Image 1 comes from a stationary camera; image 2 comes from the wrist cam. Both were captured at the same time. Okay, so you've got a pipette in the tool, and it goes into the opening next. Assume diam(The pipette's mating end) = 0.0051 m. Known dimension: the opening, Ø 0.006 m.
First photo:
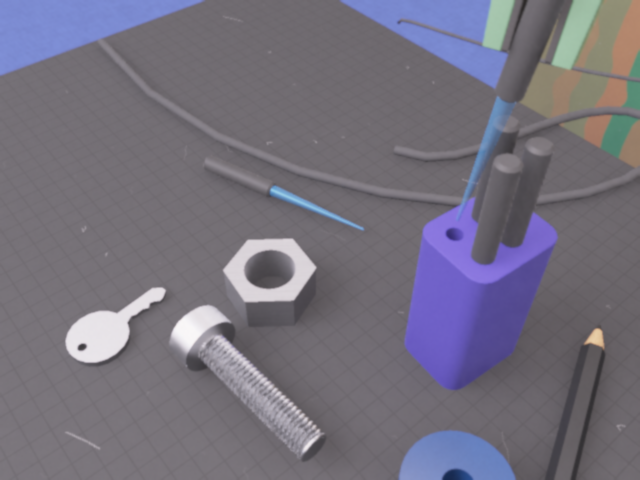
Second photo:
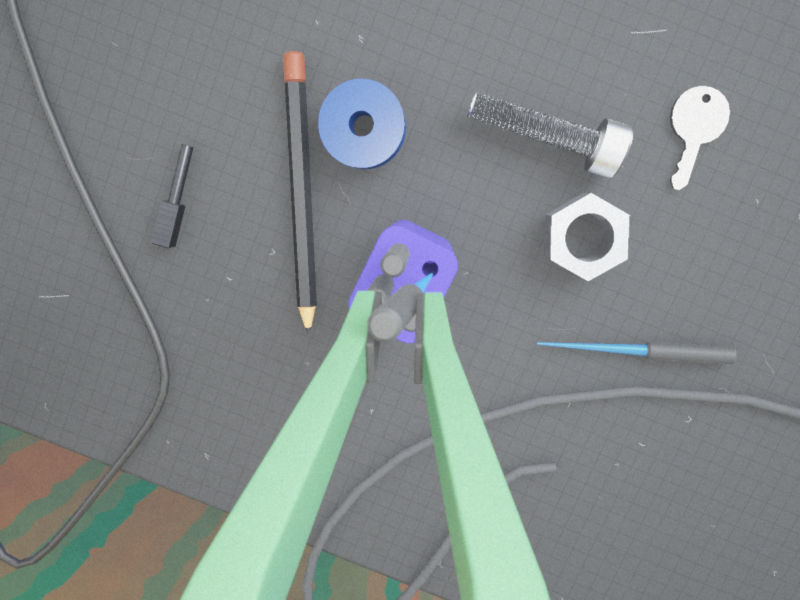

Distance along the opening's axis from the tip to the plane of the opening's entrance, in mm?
5.0 mm

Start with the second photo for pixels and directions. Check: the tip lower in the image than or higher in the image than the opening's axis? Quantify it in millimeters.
1.5 mm lower

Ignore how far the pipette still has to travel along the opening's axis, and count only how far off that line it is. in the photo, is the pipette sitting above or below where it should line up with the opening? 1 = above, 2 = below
2

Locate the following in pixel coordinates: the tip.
x=431, y=274

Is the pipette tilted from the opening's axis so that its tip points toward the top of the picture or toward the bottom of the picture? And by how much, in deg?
0°

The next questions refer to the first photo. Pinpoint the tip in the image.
x=457, y=220

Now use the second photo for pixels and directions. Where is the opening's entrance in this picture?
x=430, y=269

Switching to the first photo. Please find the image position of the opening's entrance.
x=454, y=234

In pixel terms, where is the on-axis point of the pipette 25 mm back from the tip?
x=480, y=162

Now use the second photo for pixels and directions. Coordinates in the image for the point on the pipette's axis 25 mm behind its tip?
x=421, y=284

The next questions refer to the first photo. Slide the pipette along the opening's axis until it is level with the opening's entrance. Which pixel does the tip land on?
x=455, y=230

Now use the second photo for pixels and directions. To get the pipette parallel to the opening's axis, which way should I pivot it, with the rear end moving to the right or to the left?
right

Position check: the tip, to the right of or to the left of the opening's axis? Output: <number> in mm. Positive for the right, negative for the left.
0.4

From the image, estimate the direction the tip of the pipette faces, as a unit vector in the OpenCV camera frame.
[0.17, -0.16, 0.97]

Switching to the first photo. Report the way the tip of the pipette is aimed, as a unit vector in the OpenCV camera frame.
[-0.11, 0.64, 0.76]

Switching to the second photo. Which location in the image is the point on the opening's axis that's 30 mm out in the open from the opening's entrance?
x=430, y=279

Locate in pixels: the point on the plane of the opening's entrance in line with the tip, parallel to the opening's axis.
x=431, y=273

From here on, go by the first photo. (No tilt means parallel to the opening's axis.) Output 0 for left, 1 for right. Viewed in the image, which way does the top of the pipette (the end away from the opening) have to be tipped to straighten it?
0

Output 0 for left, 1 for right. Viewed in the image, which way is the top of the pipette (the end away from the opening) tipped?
1
